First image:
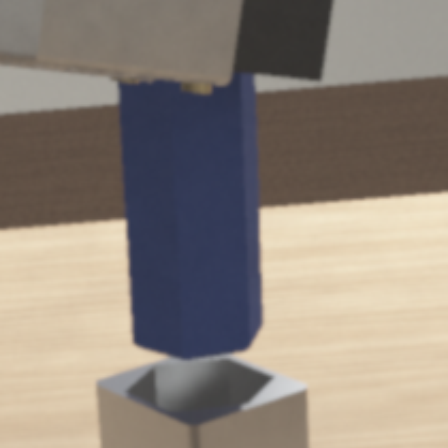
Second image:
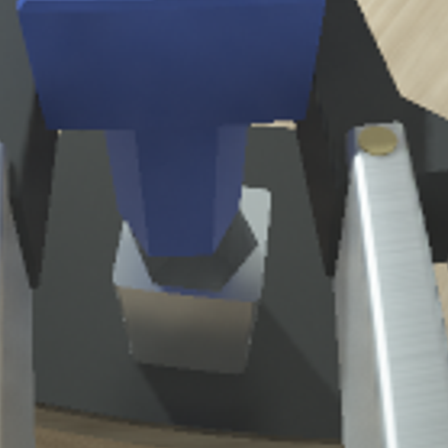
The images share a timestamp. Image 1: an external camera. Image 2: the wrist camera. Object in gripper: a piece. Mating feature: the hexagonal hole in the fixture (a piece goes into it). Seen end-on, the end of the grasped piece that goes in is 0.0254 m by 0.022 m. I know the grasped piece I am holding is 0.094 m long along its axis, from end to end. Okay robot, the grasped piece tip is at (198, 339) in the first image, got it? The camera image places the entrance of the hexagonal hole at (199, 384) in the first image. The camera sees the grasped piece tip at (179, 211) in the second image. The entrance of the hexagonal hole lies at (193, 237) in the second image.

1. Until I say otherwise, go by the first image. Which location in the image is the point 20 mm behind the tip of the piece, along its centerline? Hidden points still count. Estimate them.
(193, 236)
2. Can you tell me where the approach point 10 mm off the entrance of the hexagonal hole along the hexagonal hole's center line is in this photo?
(196, 333)
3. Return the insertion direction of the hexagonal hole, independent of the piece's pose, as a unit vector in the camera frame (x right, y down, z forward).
[0.09, 0.93, 0.35]
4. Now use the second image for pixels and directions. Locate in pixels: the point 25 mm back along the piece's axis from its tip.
(177, 156)
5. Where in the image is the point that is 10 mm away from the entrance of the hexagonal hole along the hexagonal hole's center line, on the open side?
(193, 219)
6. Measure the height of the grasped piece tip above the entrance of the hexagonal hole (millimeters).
7.1
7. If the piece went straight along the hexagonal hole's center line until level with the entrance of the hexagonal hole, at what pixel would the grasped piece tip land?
(179, 224)
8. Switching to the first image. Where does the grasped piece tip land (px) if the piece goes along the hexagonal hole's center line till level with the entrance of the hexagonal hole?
(200, 375)
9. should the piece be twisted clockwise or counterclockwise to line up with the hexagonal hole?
clockwise
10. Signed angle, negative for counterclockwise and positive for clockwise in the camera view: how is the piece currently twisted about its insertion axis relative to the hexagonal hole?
-10°
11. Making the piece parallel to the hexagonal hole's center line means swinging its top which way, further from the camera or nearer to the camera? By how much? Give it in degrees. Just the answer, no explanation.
1° nearer
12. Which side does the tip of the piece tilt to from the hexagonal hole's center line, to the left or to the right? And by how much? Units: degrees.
1° left
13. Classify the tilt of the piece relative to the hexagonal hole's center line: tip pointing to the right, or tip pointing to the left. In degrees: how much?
1° left
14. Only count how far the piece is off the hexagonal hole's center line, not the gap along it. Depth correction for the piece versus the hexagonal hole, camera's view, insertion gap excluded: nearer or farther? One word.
nearer
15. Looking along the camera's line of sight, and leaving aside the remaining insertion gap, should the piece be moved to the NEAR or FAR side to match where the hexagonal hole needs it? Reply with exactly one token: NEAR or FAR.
NEAR
